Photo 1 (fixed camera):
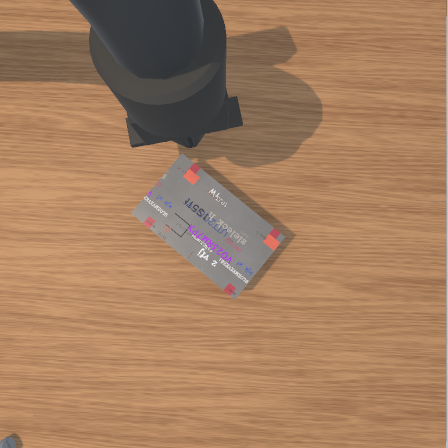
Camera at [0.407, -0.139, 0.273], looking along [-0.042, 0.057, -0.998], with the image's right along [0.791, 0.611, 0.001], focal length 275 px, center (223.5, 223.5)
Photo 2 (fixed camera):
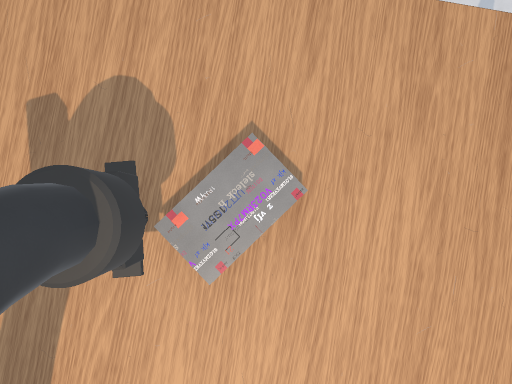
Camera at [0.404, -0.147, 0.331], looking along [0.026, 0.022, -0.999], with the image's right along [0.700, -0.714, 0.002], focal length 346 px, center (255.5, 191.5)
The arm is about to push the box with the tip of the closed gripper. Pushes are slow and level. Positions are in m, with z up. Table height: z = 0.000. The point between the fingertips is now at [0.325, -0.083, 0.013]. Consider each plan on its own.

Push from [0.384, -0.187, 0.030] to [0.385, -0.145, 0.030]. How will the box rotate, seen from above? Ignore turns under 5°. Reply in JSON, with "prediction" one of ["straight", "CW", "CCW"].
{"prediction": "straight"}

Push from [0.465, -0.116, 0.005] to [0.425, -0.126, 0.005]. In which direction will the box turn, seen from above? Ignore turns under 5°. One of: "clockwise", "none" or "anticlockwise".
none

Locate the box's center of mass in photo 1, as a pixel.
[209, 226]

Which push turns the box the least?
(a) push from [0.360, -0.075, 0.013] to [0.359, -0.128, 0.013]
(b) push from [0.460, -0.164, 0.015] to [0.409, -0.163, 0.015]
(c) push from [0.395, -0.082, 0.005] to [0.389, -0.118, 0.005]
(c)

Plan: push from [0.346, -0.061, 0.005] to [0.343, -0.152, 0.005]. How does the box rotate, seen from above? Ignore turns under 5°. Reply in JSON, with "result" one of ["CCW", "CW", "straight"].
{"result": "CCW"}

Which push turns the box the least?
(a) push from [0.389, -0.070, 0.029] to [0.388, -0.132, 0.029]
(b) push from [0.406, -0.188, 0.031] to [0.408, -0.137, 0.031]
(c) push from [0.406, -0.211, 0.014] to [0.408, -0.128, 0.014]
(a)

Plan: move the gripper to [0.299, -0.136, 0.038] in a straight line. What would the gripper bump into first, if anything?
Nothing

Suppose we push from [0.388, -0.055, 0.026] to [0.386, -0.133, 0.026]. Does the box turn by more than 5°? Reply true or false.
false

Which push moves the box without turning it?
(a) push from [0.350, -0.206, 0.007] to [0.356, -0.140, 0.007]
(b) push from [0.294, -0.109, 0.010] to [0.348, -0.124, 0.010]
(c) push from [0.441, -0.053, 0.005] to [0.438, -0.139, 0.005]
(b)

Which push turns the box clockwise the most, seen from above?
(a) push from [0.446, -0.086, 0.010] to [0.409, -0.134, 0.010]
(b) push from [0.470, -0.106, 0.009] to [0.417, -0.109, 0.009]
(a)

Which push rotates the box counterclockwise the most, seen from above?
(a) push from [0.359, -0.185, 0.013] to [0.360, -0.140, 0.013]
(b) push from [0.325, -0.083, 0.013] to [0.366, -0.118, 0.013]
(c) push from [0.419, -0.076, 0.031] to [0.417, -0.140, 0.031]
(b)
